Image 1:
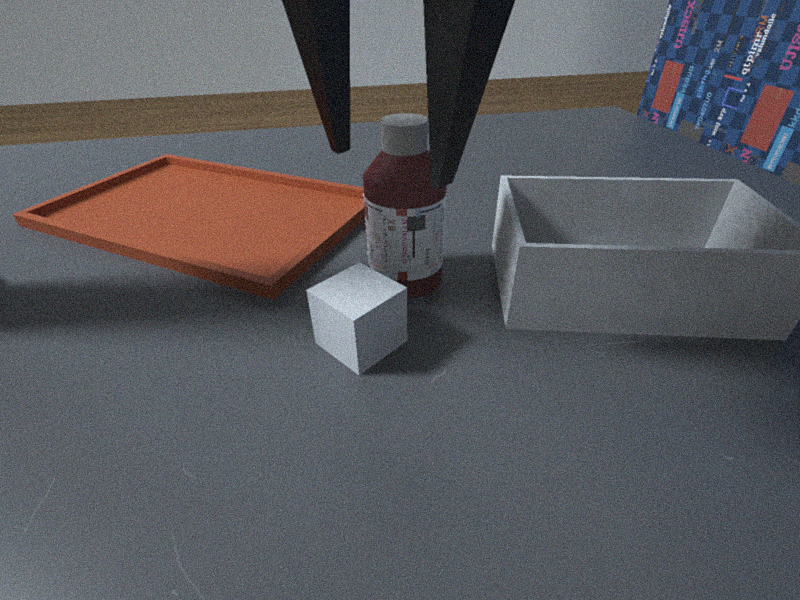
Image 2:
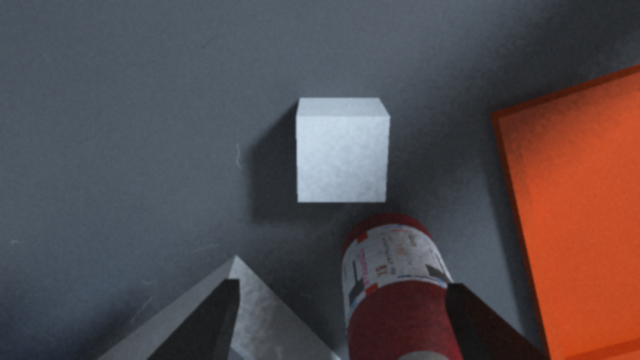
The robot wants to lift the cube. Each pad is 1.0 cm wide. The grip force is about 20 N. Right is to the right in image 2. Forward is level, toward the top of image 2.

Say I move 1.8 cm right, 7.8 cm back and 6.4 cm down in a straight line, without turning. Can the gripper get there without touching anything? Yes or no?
No
